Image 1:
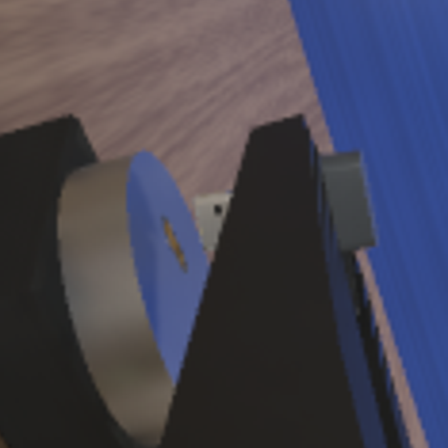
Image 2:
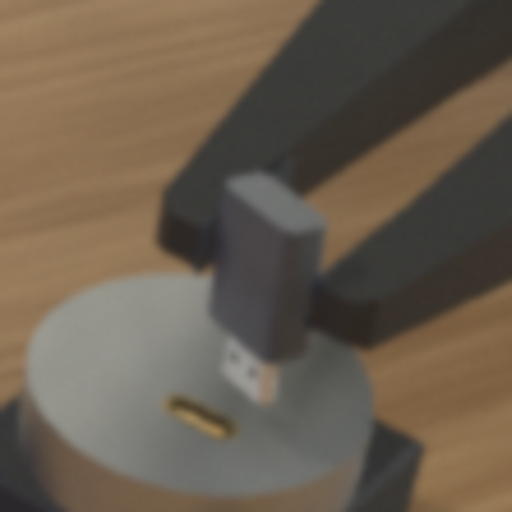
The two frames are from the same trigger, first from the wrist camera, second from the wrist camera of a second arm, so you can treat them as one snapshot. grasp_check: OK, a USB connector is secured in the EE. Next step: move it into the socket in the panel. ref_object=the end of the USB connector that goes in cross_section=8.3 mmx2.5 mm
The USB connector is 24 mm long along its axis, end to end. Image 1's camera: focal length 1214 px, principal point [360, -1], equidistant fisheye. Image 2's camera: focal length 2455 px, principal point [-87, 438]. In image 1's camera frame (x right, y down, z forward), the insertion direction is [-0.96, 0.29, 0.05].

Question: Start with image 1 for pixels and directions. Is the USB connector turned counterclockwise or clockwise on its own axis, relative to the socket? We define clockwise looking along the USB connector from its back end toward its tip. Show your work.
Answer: Across its tip, its midline runs from [193, 196] to [205, 251]
Matched to the socket, that would run from [191, 200] to [207, 246]
So it's rolled about 23° clockwise
So: Clockwise
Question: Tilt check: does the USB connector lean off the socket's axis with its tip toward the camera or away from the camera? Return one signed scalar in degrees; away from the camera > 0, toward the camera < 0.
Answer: 1
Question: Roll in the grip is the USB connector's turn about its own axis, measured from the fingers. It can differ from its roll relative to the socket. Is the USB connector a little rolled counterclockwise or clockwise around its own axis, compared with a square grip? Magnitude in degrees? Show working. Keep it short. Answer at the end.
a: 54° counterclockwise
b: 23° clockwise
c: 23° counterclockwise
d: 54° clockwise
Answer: Across its tip, its midline runs from [193, 196] to [205, 251]
Square in the fingers, that would run from [191, 200] to [207, 246]
So it's rolled about 23° clockwise
So: b
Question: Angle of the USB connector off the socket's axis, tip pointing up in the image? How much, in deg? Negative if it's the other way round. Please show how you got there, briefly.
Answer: Tip at [199, 223]
20 mm back along its center line: [338, 202]
If it were straight, that would be at [335, 186]
The difference has a component of 16.5 px down in the image
At about 7.15 px/mm, that's 16.5 / 7.15 = 2.3 mm
Its back end leans asin(2.3 / 20) = 7° that way, so its tip points up in the image
So: 7
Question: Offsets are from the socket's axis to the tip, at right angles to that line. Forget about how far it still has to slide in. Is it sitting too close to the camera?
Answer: Yes
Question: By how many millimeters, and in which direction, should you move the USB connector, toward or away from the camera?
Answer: 4.3 mm away from the camera
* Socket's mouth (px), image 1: [174, 244]
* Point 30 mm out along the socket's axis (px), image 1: [373, 189]
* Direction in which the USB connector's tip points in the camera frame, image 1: [-0.98, 0.18, 0.08]
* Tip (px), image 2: [248, 386]
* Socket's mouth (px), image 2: [200, 417]
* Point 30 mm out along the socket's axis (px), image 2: [240, 208]
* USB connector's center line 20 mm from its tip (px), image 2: [271, 236]
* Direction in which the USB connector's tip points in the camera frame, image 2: [-0.05, 0.83, 0.55]
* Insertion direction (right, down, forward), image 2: [-0.07, 0.76, 0.65]
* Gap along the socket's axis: 5.4 mm
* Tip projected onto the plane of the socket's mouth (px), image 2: [240, 422]
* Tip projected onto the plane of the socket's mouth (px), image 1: [163, 233]
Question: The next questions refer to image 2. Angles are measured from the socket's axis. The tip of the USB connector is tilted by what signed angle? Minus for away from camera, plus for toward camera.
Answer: +6°
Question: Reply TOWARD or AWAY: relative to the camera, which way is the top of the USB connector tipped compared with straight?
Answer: AWAY
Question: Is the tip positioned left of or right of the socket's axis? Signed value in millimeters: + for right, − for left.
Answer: 4.7
